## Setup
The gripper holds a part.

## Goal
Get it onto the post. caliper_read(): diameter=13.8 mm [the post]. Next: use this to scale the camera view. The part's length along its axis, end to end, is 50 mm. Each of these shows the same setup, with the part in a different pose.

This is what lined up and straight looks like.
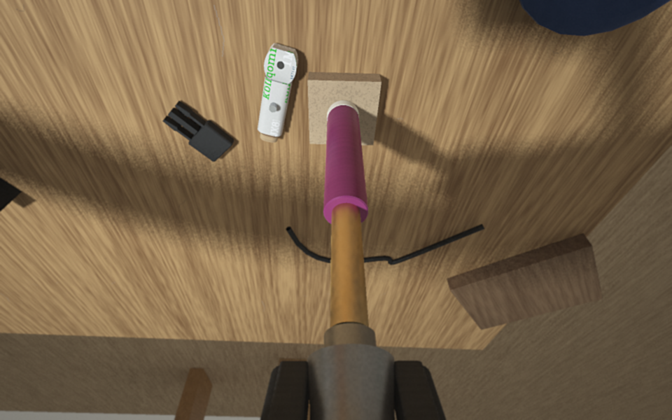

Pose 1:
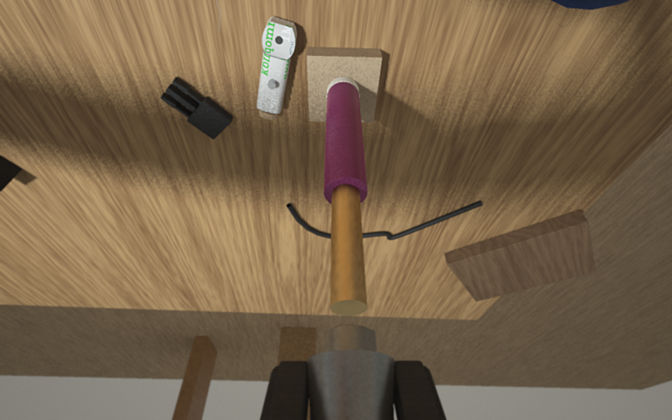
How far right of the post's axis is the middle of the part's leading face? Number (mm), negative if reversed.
0.1

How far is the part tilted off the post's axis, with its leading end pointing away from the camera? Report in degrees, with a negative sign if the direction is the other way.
-2

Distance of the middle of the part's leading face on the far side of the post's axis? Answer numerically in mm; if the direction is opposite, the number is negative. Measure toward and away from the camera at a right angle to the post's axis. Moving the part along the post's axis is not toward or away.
-2.5
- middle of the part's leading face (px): [349, 334]
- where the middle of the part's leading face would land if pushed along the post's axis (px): [348, 305]

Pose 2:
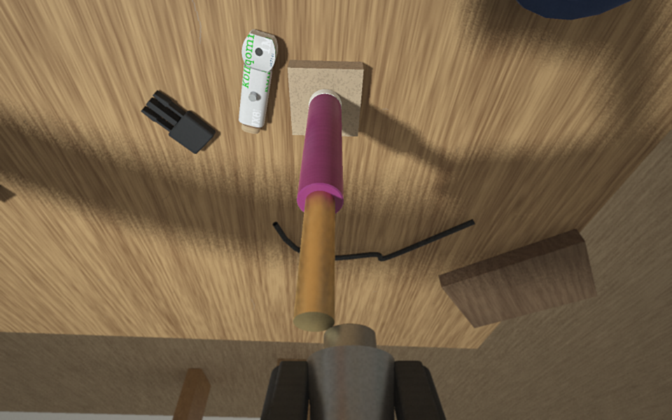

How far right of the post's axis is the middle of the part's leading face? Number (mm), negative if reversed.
12.1

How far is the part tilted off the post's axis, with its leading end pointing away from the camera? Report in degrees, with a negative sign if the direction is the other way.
-2

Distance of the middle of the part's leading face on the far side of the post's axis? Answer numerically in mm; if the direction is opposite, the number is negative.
7.9
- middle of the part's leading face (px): [349, 334]
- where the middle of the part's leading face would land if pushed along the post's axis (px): [349, 333]

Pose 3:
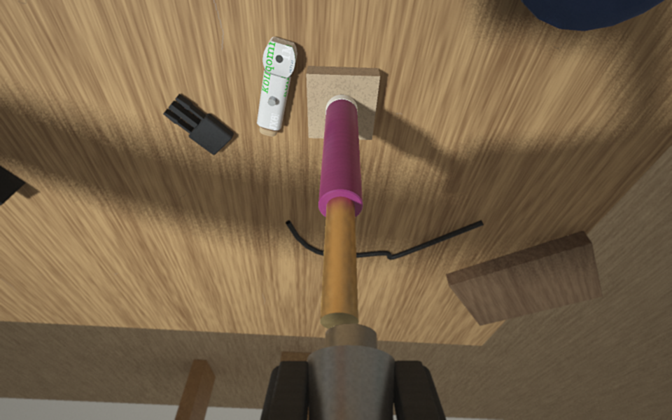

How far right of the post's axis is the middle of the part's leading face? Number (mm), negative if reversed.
4.1

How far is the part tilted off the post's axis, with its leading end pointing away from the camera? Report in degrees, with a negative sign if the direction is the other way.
-1

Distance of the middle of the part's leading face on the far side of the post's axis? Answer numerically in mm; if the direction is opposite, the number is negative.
0.0
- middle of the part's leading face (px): [351, 334]
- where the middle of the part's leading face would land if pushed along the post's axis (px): [350, 321]

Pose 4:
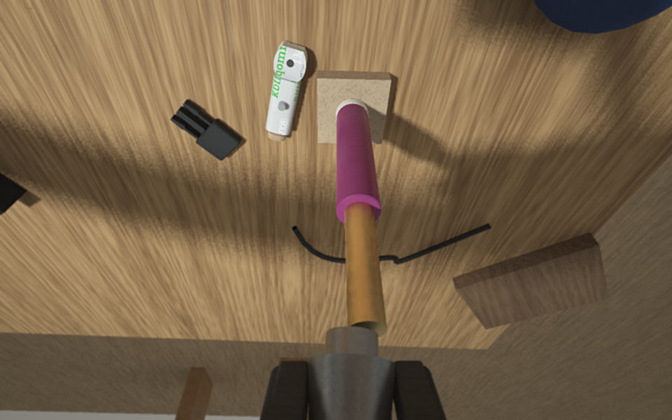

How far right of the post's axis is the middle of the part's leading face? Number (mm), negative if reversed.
-5.3

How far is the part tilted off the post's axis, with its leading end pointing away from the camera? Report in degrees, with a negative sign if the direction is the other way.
-10

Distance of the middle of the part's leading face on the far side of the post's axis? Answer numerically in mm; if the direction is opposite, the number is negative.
-1.6
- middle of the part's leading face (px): [352, 333]
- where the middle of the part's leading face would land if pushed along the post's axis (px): [351, 328]

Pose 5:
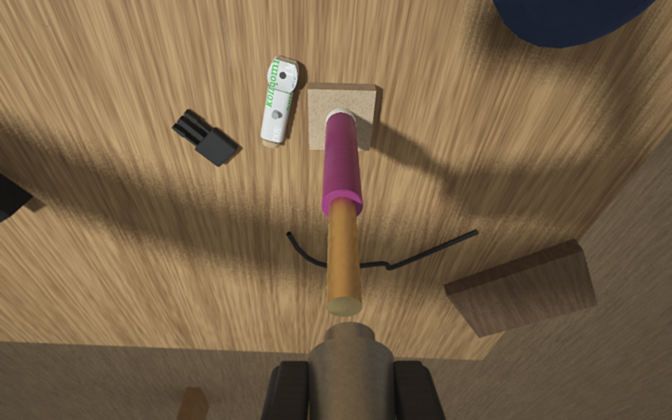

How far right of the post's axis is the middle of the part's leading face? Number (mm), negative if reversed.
1.7

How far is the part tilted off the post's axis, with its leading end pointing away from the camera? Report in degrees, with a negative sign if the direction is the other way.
6

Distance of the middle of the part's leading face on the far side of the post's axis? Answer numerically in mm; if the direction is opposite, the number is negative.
0.0
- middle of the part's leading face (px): [349, 336]
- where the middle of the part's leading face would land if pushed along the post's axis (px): [348, 307]

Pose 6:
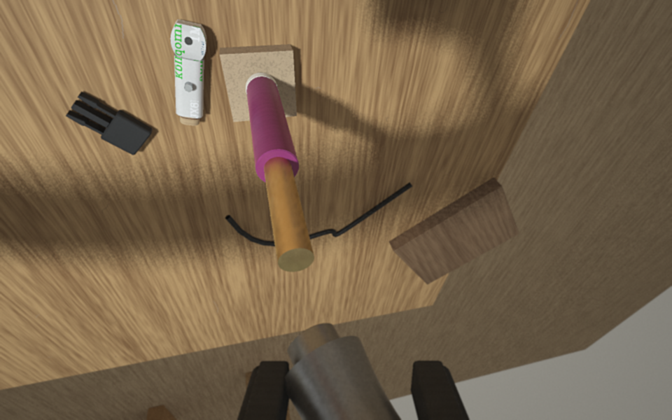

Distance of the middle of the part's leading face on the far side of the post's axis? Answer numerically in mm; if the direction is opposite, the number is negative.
11.8
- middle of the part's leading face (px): [311, 339]
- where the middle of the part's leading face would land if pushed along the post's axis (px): [299, 278]

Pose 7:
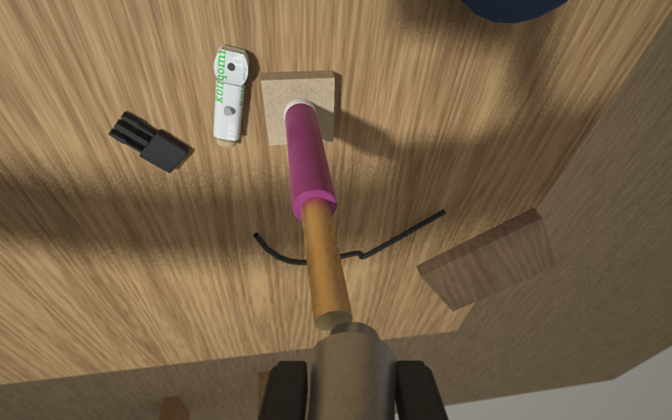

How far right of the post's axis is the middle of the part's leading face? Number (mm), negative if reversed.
6.0

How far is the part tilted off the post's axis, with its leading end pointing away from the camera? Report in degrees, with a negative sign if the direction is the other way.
16

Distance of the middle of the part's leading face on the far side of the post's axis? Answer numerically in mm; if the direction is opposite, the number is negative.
6.7
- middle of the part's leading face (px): [354, 338]
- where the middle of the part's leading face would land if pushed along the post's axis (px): [351, 326]
